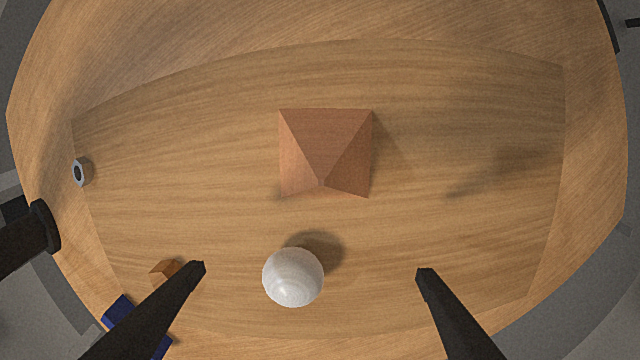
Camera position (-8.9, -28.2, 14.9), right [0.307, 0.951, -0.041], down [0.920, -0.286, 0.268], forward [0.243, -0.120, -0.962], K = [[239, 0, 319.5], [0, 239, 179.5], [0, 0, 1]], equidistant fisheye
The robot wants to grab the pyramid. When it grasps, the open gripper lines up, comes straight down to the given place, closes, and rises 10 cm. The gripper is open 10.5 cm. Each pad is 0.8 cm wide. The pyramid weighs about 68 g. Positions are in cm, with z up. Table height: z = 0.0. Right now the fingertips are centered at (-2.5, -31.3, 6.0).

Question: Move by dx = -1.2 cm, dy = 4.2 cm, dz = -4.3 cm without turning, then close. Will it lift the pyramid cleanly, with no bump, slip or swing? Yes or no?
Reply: No
